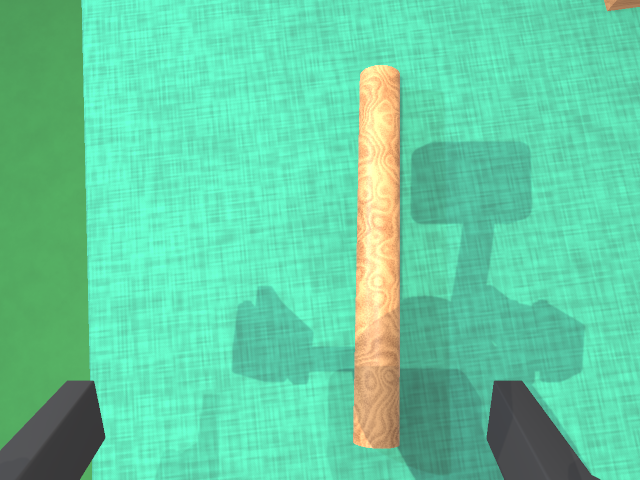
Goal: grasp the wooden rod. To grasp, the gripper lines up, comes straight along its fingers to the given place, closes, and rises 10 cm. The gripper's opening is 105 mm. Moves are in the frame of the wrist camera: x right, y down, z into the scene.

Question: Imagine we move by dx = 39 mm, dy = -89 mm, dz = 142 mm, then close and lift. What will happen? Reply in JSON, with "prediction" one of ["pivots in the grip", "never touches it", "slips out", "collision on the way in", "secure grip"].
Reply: {"prediction": "secure grip"}

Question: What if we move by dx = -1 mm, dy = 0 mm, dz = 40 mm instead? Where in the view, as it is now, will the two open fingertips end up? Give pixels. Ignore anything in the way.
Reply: (150, 369) and (446, 369)

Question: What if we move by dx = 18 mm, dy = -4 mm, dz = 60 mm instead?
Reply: (215, 346) and (480, 346)

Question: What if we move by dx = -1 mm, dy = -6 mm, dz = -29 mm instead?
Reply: (29, 430) and (533, 432)

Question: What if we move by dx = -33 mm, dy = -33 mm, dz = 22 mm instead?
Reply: (29, 282) and (359, 281)

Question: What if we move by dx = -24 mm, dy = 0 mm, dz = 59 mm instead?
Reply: (107, 356) and (373, 356)
